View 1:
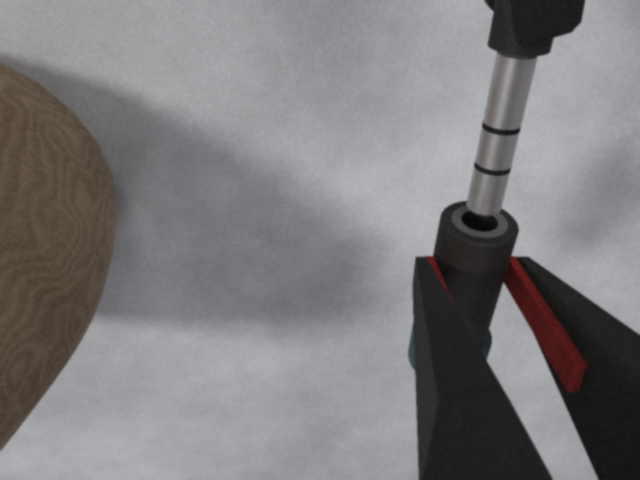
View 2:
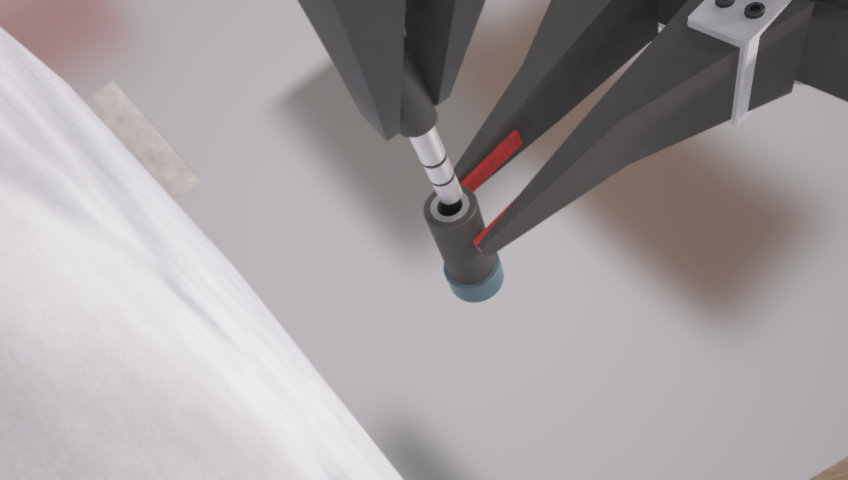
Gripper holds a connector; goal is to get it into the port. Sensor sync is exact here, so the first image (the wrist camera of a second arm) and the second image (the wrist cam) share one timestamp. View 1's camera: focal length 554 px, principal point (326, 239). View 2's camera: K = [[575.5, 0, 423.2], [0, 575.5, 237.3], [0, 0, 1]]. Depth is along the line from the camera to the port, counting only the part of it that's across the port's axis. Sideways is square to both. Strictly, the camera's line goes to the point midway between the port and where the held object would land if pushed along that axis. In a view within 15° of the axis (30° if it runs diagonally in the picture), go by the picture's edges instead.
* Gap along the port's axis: 0.33 cm
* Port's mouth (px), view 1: (479, 220)
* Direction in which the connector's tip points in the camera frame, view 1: [-0.03, 0.83, 0.56]
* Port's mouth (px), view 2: (449, 205)
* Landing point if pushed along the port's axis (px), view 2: (454, 203)
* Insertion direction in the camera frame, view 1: [-0.03, 0.79, 0.61]
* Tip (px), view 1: (482, 210)
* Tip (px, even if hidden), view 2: (451, 196)
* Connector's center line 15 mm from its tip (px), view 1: (499, 136)
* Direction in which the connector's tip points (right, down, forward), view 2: [0.30, 0.50, 0.81]
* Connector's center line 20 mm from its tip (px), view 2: (429, 148)

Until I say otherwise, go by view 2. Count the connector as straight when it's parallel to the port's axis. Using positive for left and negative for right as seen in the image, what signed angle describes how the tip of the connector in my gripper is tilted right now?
-3°

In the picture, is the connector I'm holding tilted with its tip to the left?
No

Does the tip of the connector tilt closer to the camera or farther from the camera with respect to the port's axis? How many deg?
1° farther

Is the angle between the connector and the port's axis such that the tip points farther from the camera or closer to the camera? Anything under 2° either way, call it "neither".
neither
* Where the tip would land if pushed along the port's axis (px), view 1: (479, 224)
